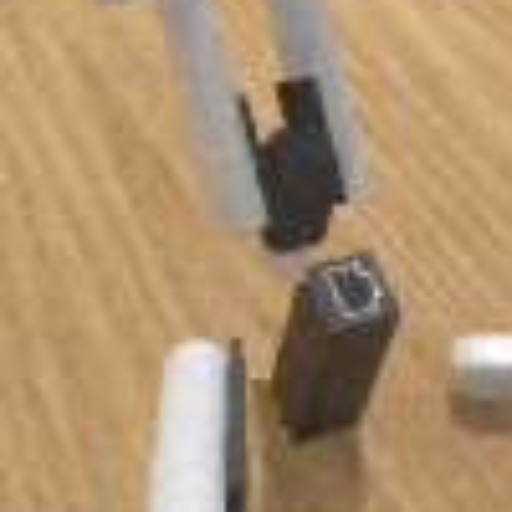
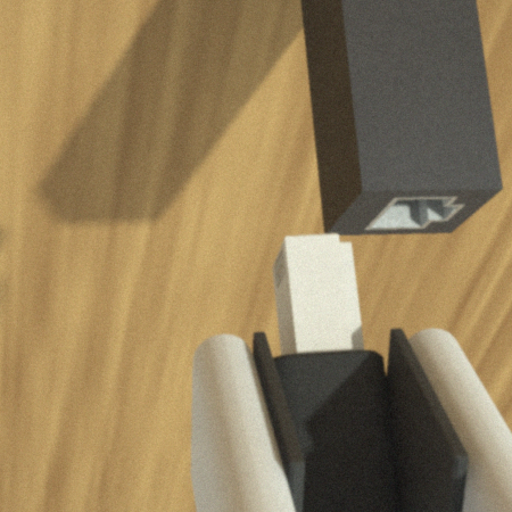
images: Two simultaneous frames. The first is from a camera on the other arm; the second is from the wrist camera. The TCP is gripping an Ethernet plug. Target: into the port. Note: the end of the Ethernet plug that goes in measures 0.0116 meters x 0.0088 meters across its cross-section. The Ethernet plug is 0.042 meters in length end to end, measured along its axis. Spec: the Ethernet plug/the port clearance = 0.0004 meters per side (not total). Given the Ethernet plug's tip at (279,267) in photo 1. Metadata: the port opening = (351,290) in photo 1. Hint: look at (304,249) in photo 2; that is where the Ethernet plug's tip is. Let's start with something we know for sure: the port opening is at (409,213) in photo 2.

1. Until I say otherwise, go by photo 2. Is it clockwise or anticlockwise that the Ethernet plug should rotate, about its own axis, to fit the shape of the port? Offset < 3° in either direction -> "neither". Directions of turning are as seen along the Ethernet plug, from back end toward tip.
Clockwise

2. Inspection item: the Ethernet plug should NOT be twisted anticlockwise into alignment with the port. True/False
True

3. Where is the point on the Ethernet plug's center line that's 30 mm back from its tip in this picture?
(330,489)

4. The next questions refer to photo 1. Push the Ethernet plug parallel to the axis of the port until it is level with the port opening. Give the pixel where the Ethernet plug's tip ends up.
(275,283)

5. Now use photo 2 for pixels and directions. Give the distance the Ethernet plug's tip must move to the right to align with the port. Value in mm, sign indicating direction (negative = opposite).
+14.0

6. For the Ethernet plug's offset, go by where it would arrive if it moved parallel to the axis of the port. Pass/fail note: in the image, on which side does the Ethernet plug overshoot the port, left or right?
Left

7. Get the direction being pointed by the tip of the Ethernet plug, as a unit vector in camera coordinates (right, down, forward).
[-0.08, -0.95, 0.31]

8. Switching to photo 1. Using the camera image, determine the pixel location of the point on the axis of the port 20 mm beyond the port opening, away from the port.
(367,241)

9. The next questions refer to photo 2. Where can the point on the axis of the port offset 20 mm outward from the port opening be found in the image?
(427,359)

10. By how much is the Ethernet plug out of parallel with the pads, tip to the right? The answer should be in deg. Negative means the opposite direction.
-2

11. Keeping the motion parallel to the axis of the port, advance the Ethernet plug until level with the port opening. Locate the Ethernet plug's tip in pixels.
(299,199)

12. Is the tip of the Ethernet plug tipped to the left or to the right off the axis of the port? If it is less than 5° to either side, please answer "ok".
ok

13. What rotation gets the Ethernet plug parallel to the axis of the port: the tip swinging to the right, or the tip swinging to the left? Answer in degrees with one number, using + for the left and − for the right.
-1

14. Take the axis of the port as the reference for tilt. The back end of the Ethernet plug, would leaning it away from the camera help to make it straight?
Yes

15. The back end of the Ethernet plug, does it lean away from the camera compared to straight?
No

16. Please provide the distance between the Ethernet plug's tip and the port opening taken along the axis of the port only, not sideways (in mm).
6.6 mm

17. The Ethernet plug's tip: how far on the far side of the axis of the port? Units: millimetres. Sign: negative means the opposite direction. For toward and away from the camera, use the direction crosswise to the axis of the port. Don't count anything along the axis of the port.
-11.7

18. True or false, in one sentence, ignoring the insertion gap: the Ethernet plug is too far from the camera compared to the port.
False, it is not too far from the camera.

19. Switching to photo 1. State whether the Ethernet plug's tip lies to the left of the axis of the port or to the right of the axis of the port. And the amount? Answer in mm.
Left, 17.8 mm

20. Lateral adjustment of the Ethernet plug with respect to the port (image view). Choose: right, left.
Right
